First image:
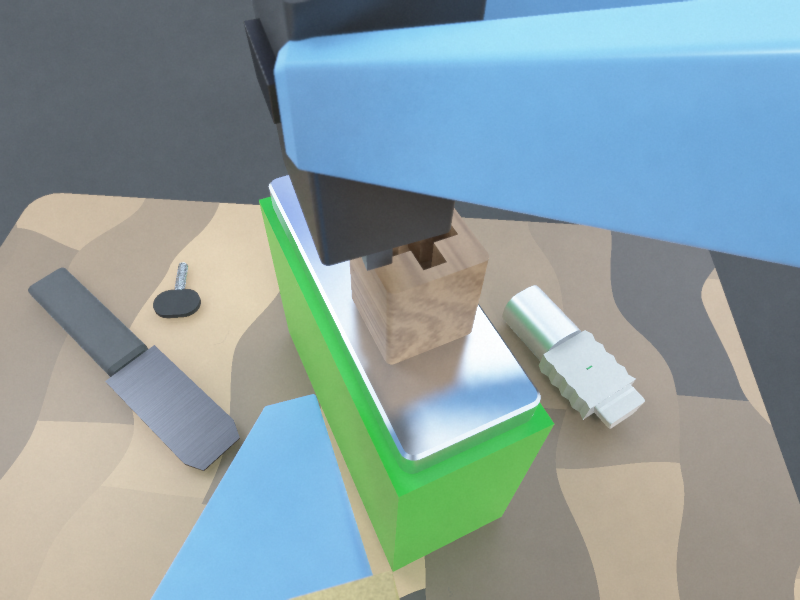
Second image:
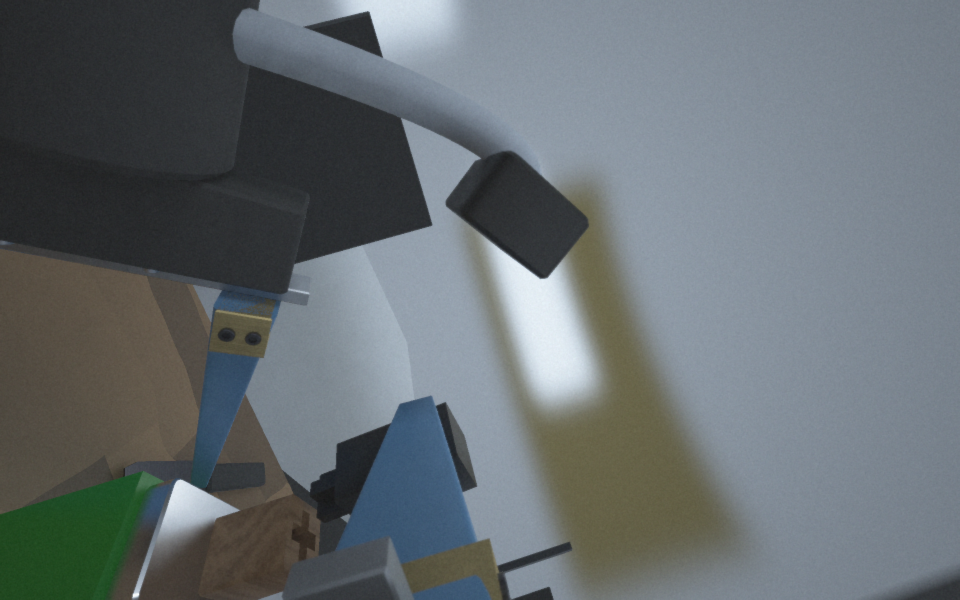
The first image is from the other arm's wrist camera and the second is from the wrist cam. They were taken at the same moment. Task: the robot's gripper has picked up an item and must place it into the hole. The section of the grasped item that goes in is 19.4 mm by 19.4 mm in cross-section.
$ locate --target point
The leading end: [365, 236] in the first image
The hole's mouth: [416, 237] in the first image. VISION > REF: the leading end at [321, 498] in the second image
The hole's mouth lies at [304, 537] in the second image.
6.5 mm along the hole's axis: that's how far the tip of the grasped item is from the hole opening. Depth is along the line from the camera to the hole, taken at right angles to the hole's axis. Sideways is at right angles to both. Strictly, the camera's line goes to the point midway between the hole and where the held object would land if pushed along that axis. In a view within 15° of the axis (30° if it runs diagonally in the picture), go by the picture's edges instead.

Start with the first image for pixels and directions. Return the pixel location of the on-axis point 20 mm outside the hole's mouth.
[421, 174]

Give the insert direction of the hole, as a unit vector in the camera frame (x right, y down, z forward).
[-0.03, 0.60, 0.80]

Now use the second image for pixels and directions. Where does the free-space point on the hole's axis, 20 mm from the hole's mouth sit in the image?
[351, 521]

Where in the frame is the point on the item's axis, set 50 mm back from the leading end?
[428, 457]

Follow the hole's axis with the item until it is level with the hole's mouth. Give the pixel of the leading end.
[306, 503]

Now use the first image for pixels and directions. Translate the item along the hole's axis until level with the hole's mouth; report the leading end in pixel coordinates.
[366, 255]

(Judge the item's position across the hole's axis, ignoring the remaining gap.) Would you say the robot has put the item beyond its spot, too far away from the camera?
No

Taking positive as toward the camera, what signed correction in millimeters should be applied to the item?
-6 mm

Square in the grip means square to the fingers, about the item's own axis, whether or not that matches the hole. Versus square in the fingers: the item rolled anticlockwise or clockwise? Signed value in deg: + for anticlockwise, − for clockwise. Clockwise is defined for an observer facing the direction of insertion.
21

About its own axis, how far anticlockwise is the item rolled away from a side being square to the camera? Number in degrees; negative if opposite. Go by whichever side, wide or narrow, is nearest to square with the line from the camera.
17

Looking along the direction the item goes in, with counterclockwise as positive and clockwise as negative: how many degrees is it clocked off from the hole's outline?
-5°

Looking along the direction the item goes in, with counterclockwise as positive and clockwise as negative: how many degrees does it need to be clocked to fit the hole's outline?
5°

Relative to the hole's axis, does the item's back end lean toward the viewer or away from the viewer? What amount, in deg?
toward, 5°

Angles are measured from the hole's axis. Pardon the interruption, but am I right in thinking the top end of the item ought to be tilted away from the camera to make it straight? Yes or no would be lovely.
Yes
